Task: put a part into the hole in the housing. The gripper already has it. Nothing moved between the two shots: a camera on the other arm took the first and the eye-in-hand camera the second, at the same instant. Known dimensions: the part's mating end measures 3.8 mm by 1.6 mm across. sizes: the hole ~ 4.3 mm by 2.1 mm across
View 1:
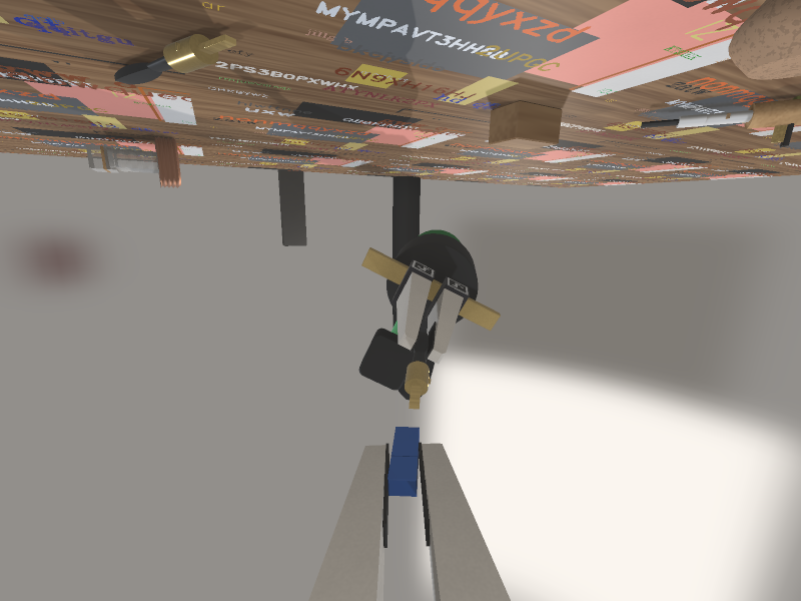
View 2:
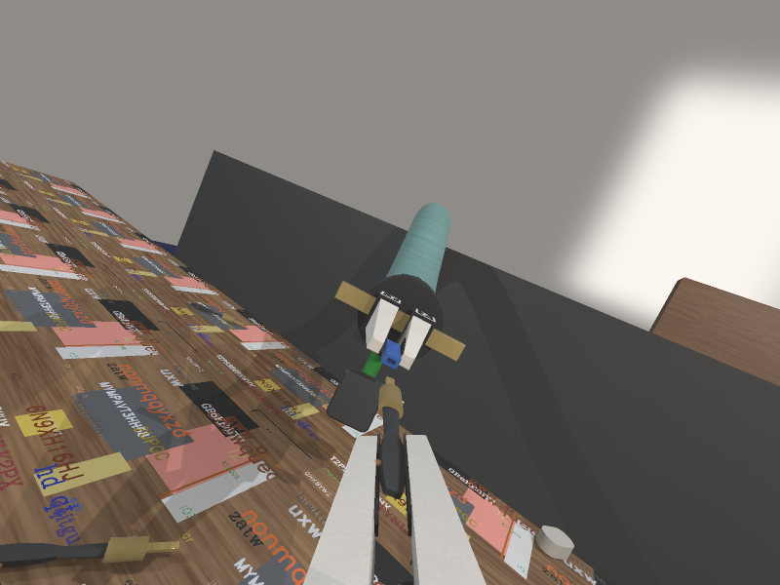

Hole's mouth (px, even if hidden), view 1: (407,433)
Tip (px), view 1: (414,407)
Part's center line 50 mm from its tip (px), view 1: (420,348)
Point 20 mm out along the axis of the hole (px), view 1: (411,401)
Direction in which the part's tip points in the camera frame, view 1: [-0.10, 0.29, -0.95]
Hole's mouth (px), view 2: (391,361)
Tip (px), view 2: (389,379)
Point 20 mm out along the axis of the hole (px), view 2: (391,378)
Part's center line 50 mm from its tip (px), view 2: (391,445)
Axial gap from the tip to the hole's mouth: 8.1 mm
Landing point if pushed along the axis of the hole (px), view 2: (389,372)
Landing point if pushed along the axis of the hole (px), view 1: (412,420)

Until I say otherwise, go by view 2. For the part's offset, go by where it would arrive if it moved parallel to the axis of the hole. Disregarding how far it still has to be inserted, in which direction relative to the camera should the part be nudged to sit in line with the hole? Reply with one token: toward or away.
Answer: toward

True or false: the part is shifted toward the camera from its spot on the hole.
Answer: False

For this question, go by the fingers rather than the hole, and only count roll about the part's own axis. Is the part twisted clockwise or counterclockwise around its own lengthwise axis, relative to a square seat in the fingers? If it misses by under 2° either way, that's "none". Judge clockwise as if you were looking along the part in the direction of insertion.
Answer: Clockwise

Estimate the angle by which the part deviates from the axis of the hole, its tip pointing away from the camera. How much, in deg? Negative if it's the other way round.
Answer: -1

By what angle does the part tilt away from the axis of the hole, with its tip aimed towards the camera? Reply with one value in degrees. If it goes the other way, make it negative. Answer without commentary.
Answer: 1

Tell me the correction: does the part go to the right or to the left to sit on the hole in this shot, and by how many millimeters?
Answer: To the right, 0.8 millimeters

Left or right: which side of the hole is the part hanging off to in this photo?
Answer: left

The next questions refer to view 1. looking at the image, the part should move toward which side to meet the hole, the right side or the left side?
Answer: the left side

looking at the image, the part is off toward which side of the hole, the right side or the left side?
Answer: the right side
